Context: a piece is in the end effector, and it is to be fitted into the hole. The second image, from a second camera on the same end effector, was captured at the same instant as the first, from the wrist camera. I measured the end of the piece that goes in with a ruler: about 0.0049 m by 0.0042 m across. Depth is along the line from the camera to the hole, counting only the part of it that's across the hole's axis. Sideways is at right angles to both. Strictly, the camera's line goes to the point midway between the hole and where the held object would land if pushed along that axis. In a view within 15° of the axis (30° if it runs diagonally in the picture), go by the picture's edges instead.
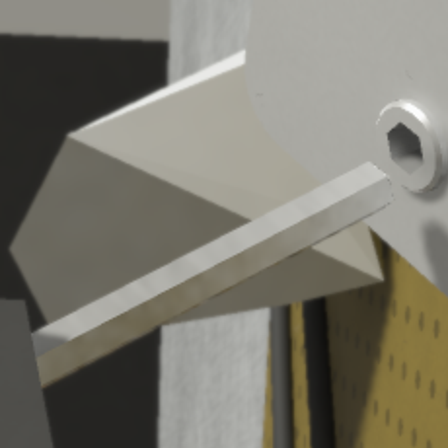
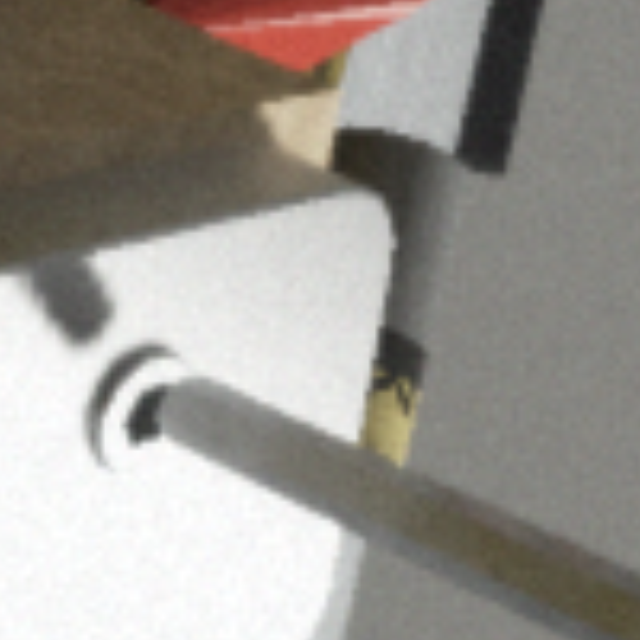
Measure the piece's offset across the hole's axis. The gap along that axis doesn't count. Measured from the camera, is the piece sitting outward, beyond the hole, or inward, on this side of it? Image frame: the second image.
Inward
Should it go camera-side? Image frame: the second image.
No.
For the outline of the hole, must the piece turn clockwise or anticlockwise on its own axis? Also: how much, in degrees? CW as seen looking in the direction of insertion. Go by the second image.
0°
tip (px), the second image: (180, 406)
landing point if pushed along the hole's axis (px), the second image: (145, 386)
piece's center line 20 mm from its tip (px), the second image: (407, 513)
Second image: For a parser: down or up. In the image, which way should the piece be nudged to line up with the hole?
down
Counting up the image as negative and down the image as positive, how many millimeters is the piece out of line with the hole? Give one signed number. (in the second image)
-1.5 mm
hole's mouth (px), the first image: (405, 148)
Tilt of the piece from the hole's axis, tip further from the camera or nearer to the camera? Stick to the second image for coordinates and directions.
further
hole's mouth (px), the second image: (149, 415)
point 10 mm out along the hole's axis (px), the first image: (320, 181)
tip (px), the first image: (378, 184)
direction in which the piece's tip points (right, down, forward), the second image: [-0.80, -0.21, 0.57]
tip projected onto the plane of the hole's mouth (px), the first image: (406, 173)
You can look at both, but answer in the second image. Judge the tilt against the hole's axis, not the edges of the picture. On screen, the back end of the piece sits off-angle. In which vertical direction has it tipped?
Up
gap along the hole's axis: 3.4 mm
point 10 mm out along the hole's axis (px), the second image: (256, 477)
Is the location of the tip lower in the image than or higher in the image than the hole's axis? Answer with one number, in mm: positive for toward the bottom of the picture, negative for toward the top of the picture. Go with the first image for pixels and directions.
2.2
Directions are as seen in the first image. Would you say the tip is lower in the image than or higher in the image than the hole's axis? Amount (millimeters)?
lower, 2.2 mm
